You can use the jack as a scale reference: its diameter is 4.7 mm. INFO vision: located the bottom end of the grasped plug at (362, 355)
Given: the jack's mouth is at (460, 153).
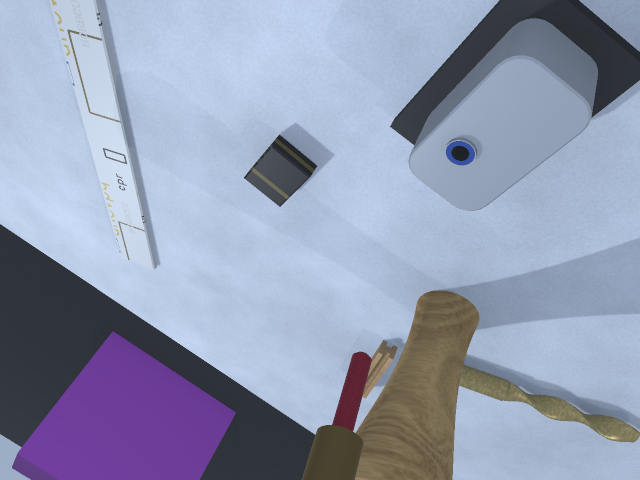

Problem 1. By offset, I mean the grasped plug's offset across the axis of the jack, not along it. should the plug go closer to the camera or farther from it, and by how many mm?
closer to the camera, 5.3 mm

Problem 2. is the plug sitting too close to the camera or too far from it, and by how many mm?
too far from the camera, 5.3 mm

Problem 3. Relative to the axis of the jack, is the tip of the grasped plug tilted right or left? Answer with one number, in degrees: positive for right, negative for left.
-6.0
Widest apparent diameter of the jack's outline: 18 px
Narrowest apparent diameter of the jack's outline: 15 px
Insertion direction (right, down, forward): [0.37, -0.67, 0.64]
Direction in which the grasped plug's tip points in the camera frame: [0.28, -0.69, 0.67]
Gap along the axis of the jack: 65.6 mm
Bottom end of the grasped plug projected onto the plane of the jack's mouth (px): (442, 164)
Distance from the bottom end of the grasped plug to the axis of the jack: 6.2 mm
